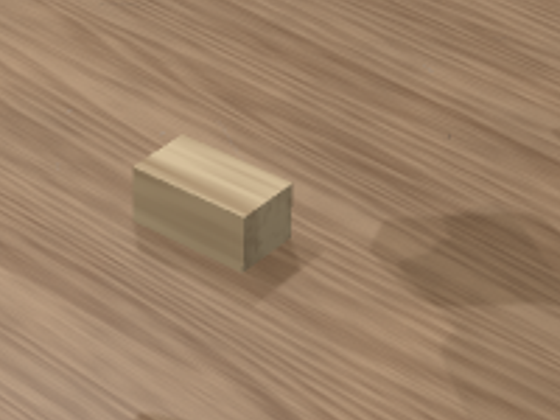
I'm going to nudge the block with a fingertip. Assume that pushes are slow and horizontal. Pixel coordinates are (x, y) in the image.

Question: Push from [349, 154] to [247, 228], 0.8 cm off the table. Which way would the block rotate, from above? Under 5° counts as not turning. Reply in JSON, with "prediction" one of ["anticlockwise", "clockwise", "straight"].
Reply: {"prediction": "clockwise"}
